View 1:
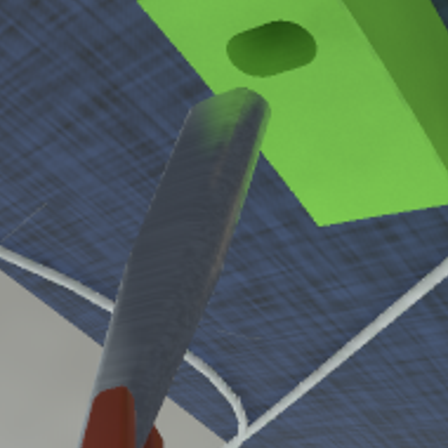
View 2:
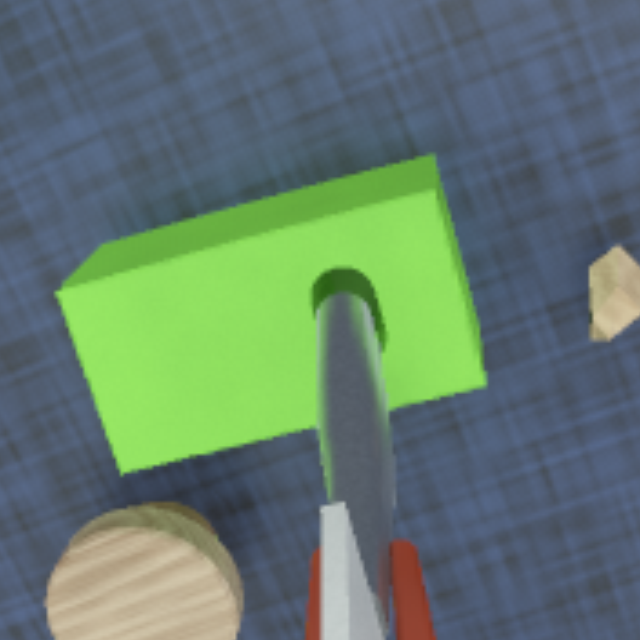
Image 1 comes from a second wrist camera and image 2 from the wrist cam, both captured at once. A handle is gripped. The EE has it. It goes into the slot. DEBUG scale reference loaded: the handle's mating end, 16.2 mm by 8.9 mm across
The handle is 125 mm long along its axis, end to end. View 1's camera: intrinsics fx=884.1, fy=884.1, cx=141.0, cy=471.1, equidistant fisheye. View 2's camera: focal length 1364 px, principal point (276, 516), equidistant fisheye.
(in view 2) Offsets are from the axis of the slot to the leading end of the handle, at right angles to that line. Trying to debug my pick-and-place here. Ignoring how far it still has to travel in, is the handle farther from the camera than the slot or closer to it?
Closer
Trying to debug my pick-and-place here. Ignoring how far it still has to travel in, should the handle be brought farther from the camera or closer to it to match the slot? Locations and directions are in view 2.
Farther
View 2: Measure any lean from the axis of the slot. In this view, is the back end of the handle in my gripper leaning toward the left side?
No
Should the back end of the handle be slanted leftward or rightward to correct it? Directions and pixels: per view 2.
It should be slanted leftward.
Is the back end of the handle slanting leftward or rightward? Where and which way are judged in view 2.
It slants rightward.
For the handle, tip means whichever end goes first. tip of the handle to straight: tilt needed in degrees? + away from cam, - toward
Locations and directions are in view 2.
+4°
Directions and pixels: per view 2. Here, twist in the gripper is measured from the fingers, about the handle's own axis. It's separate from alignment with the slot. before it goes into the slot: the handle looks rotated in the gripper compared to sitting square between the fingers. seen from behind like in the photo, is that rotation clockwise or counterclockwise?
counterclockwise
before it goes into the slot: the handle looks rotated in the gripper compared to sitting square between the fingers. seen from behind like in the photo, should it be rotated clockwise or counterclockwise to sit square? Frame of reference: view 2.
clockwise
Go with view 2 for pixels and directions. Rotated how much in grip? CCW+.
+11°
